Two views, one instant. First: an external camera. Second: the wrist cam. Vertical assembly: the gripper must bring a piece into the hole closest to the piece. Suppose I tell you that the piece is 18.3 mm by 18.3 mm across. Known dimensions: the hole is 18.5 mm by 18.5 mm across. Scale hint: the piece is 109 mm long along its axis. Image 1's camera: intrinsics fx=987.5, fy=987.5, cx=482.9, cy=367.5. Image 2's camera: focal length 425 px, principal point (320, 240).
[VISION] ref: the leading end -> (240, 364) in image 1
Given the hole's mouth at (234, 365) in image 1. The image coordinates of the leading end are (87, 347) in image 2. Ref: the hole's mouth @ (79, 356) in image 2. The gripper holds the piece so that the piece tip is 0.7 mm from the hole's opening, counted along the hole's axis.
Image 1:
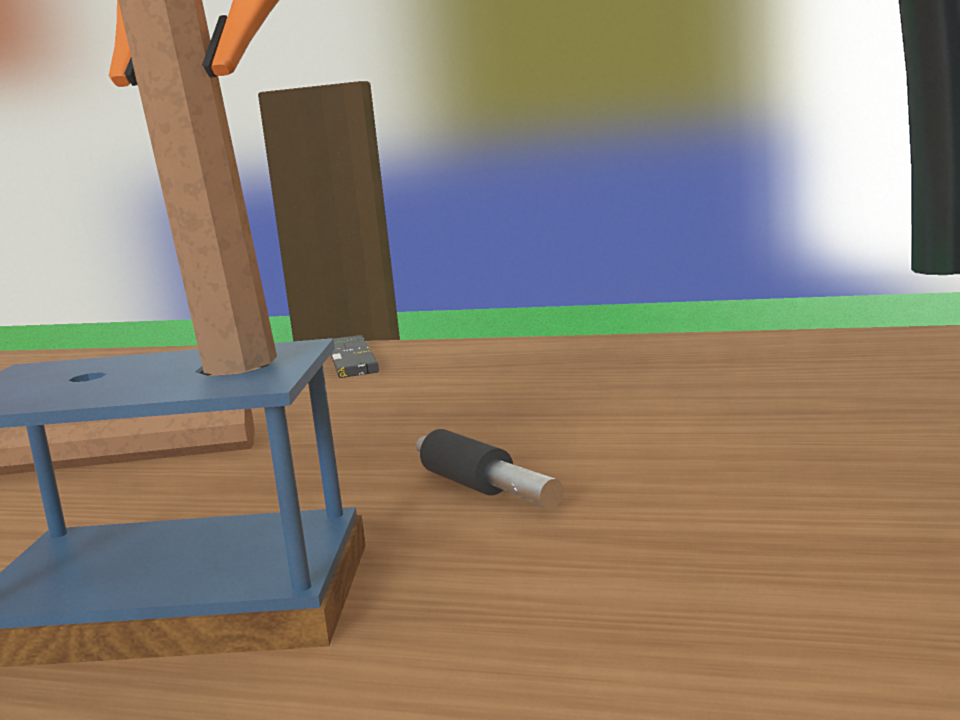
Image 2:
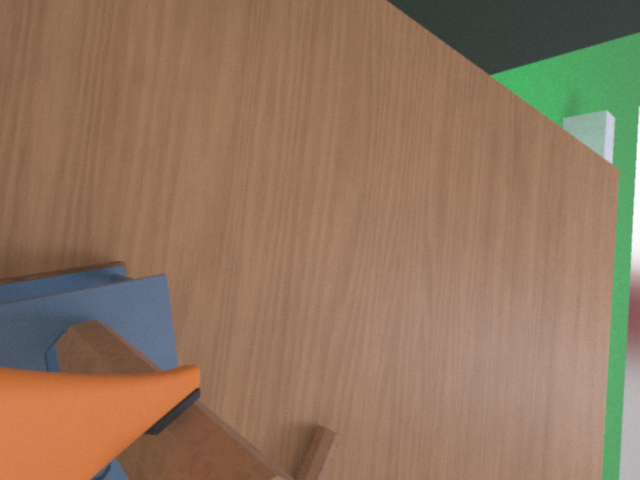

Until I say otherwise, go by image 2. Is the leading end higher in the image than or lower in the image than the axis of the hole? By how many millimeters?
higher, 3 mm

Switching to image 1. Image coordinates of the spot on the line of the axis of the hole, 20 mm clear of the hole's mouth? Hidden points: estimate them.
(223, 293)

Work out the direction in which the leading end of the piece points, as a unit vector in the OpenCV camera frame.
[0.15, 0.96, 0.24]

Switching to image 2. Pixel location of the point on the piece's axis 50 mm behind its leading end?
(134, 400)

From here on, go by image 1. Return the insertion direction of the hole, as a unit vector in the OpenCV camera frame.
[0.09, 0.96, 0.25]

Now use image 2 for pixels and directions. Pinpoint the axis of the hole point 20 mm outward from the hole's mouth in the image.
(93, 371)

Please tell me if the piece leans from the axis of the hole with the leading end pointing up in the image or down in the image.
up

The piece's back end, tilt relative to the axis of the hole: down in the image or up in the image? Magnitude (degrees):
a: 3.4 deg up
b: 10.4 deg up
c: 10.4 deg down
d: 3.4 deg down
d

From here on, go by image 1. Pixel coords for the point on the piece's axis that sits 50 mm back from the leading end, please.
(200, 178)

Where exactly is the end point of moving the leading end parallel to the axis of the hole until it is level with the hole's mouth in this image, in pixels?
(241, 367)

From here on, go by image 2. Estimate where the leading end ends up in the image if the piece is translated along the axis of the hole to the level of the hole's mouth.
(86, 347)
